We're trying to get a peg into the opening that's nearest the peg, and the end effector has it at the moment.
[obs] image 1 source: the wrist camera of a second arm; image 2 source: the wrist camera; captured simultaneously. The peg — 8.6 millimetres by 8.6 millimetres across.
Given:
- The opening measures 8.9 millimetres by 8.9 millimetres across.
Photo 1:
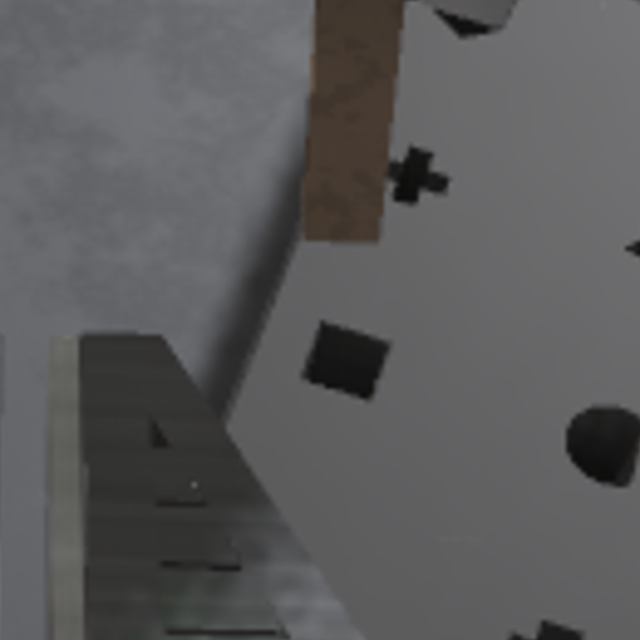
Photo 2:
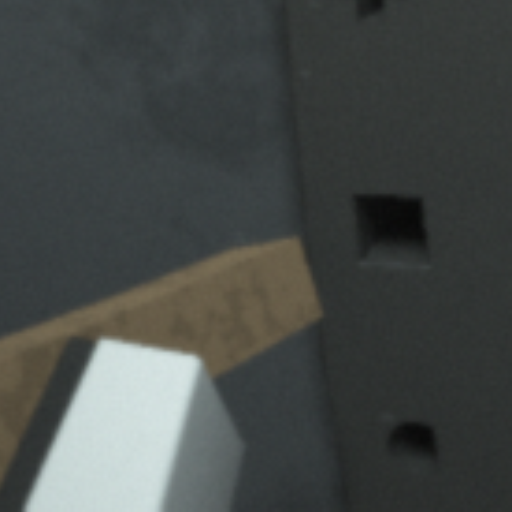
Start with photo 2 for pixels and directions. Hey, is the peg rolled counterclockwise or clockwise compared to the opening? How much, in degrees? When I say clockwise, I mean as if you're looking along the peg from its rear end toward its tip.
counterclockwise, 15.6°
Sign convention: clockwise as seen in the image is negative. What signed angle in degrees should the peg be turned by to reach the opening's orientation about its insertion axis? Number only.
-15.6
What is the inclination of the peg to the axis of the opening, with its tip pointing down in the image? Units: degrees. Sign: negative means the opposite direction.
6.4
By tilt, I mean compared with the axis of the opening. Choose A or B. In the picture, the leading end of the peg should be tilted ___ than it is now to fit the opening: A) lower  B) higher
B
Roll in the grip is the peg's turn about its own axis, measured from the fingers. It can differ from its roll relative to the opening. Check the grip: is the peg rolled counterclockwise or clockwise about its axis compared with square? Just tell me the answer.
counterclockwise
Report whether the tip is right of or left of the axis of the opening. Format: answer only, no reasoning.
left
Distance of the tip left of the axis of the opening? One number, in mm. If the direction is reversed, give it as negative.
5.0
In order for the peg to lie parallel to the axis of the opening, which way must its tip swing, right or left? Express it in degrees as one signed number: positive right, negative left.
-7.1
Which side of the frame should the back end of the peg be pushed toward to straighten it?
Right
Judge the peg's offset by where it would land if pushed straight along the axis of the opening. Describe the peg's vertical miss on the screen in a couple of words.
Too far up
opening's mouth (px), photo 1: (345, 360)
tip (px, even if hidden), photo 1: (340, 218)
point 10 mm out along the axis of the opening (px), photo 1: (357, 316)
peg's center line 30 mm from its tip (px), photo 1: (357, 11)
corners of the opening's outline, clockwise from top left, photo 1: (321, 322), (390, 343), (370, 400), (300, 378)
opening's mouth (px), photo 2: (390, 231)
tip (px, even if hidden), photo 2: (279, 281)
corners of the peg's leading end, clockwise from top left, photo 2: (239, 252), (297, 241), (320, 310), (261, 320)
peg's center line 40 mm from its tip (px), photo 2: (45, 389)
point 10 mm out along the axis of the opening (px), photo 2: (365, 259)
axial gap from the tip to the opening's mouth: 24.3 mm
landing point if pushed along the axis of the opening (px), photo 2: (350, 209)
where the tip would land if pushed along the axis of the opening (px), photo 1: (313, 333)
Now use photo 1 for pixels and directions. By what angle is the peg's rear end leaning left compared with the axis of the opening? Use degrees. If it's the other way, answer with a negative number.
6.2
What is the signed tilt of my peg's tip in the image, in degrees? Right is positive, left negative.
6.2°
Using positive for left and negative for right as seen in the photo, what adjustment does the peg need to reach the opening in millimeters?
-4.6 mm
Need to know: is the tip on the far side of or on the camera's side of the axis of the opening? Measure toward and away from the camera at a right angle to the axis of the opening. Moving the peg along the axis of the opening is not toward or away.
far side
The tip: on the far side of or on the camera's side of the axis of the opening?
far side
